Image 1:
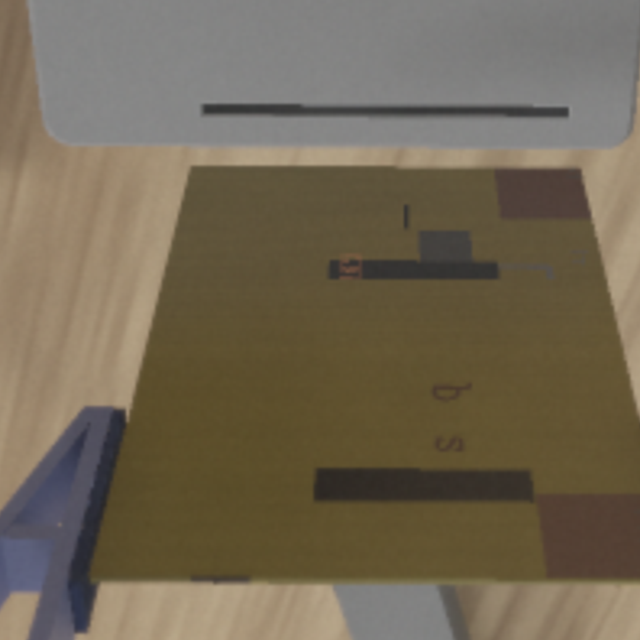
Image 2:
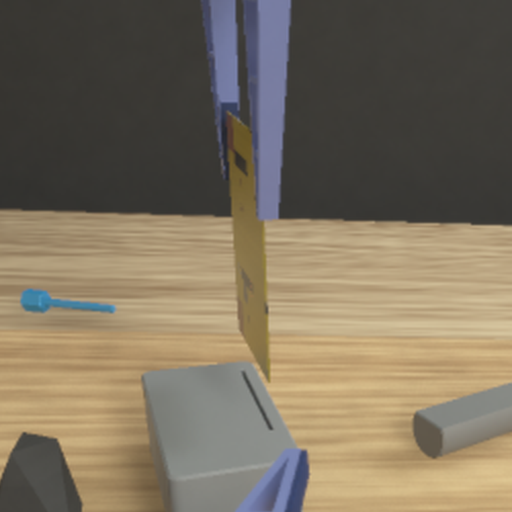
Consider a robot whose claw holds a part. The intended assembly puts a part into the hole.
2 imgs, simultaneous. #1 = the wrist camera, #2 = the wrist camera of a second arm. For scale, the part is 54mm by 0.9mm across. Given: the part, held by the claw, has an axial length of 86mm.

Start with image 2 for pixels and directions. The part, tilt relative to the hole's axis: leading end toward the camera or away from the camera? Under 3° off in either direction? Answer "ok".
ok
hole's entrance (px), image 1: (386, 111)
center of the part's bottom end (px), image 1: (385, 168)
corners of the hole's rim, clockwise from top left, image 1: (207, 104), (564, 107), (563, 117), (207, 114)
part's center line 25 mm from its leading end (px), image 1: (385, 256)
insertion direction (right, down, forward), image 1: [0.00, -0.55, 0.84]
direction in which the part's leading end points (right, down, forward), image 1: [0.00, -0.55, 0.84]
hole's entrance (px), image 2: (255, 397)
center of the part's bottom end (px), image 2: (253, 354)
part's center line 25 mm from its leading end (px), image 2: (250, 293)
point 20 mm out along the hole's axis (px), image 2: (253, 352)
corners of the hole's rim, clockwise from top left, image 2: (240, 371), (243, 370), (272, 428), (268, 428)
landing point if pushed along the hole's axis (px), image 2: (255, 397)
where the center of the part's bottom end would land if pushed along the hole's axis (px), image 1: (386, 111)
